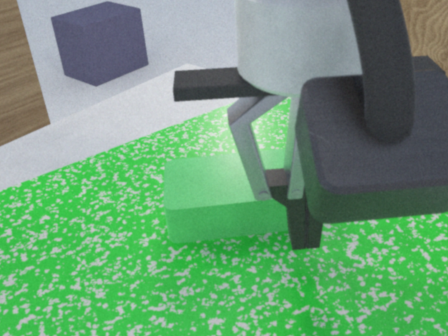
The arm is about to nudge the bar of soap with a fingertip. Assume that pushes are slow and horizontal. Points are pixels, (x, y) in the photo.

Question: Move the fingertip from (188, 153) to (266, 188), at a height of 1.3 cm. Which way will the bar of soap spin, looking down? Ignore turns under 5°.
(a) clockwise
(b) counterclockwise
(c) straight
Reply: a
